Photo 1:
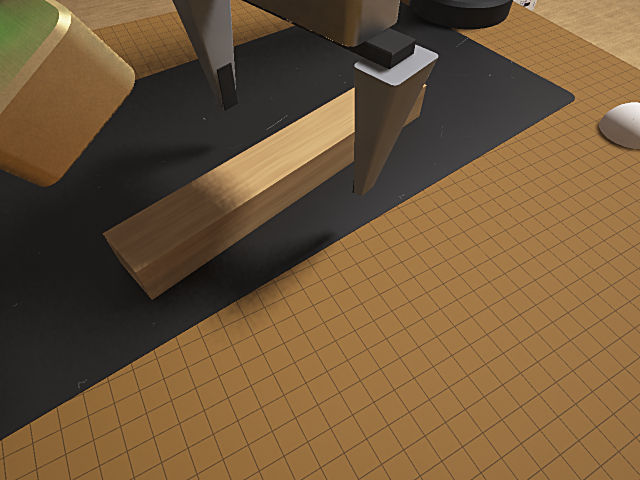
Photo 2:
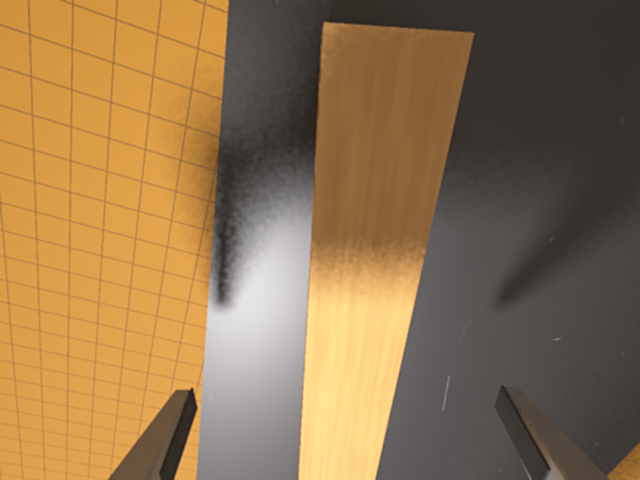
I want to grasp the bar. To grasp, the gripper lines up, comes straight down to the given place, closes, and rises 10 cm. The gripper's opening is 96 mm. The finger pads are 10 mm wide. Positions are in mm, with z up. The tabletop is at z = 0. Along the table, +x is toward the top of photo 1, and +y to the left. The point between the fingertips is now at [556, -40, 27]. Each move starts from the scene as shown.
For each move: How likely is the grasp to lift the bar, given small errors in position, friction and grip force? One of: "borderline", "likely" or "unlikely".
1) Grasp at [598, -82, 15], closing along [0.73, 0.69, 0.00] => likely
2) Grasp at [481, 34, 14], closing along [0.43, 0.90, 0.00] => unlikely
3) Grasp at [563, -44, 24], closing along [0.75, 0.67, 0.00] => borderline
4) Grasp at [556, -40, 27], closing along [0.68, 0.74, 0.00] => unlikely
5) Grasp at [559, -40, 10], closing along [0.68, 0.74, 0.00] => likely
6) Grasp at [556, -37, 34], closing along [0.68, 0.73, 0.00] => unlikely
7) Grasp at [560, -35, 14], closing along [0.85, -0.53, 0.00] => unlikely
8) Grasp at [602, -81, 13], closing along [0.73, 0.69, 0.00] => likely
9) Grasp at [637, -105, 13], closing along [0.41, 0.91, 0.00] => unlikely
